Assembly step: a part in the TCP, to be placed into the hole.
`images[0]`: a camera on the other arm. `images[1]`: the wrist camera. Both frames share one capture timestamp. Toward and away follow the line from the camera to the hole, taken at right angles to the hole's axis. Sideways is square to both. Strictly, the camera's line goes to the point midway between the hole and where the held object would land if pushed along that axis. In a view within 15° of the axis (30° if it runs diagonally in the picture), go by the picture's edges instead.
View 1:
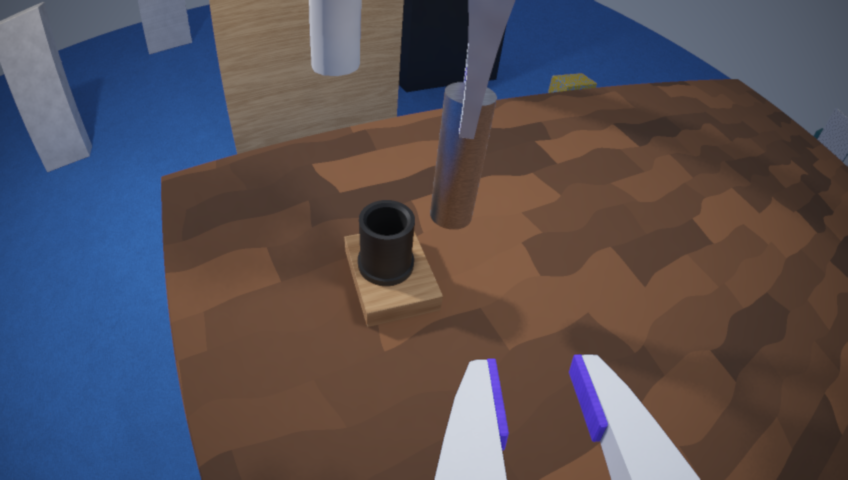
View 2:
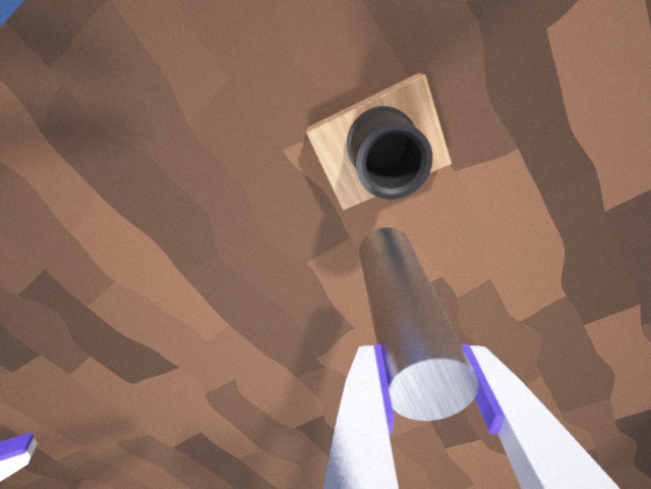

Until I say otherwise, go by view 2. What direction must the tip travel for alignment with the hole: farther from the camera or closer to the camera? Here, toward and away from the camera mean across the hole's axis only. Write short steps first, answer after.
View 2: tip at [385, 251], hole at [394, 163]
View 1: tip at [451, 214], hole at [386, 218]
Let g be the gap along the axis, d the offset away from view 2's camera, and s the offset to the right in view 2
s ≈ -19.6 mm
In view 2 it looks 32.5 mm out along the axis: 0.32 g + 0.93 d + 0.17 s = 32.5
In view 1 it looks 3.4 mm out along the axis: 0.72 g + 0.2 d + 0.67 s = 3.4
Solving: g = 13.6 mm, d = 33.9 mm
Answer: closer

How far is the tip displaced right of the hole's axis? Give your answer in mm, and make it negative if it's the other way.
-19.6
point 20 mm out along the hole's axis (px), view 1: [387, 194]
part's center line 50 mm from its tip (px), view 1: [462, 144]
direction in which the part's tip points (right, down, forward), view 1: [-0.08, 0.69, 0.72]
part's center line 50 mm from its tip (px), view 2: [408, 320]
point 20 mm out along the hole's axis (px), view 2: [402, 176]
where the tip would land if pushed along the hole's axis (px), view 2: [381, 238]
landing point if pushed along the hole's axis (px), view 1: [448, 230]

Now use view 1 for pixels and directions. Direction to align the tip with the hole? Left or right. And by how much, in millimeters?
left, 38.8 mm

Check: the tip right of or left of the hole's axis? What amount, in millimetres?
right, 38.8 mm
